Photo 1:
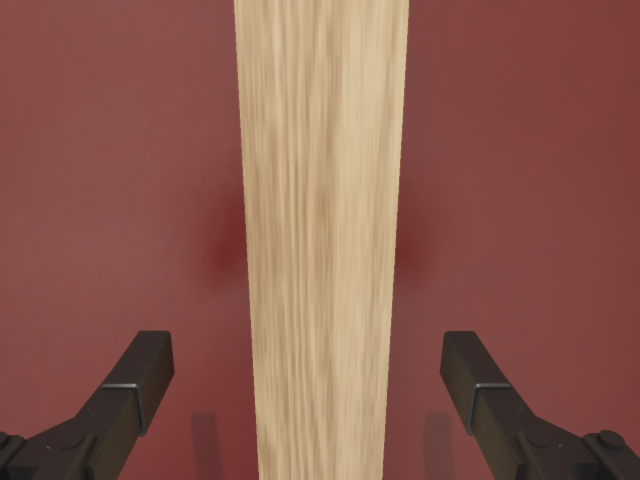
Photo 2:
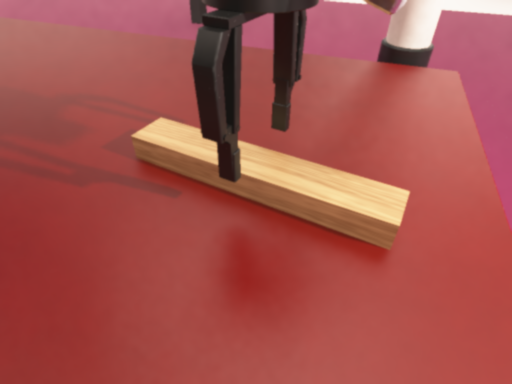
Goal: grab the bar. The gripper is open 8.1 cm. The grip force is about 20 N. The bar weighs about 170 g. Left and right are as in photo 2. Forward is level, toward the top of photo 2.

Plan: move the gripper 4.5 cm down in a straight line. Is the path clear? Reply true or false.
false
